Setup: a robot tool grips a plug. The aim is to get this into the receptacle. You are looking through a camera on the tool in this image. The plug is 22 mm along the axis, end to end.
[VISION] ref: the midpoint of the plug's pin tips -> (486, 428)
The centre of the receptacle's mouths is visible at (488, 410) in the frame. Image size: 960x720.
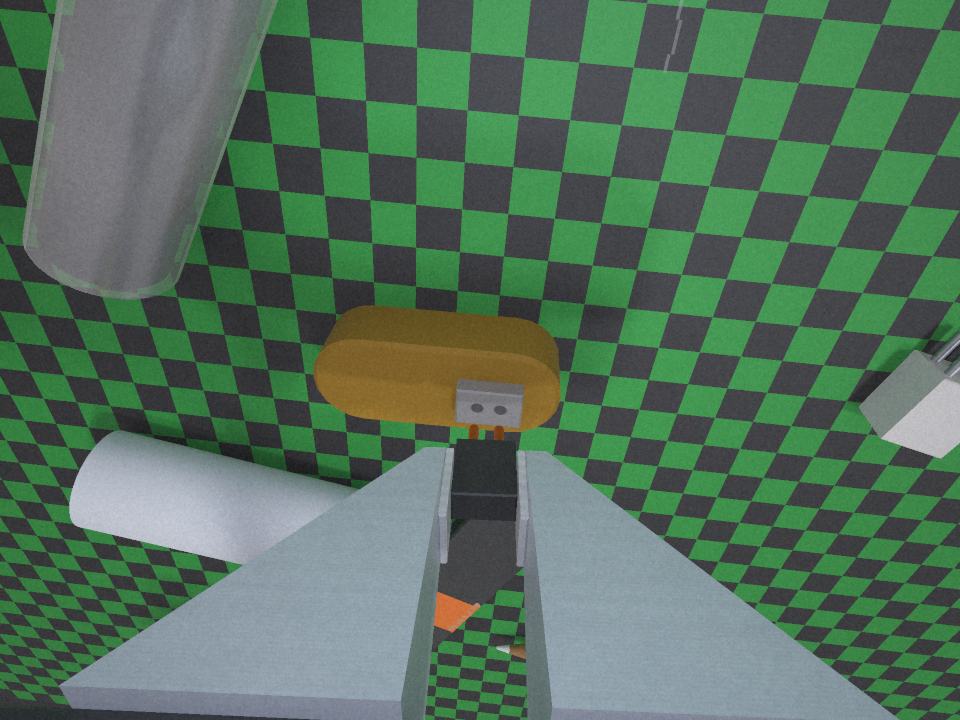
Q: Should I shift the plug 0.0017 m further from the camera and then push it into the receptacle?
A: No. Swing the plug's back end 2° to the left and 6° further from the camera, pivoting on its tip. Roll it 2° clockwise, as seen from its back end. Then make that move, and guide it straight in.
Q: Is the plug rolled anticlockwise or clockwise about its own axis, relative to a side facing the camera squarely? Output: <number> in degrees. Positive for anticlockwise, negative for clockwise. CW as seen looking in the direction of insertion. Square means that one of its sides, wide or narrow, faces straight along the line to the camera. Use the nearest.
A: 0
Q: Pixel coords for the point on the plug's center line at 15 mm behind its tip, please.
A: (484, 478)
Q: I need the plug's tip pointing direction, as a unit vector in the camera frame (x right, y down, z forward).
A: [0.03, -0.49, 0.87]
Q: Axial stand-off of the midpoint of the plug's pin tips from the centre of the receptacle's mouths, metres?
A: 0.0078 m
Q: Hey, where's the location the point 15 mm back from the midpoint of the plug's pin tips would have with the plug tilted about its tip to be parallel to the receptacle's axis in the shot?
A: (480, 484)
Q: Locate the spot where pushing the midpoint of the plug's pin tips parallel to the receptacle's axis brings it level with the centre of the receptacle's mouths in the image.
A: (489, 404)
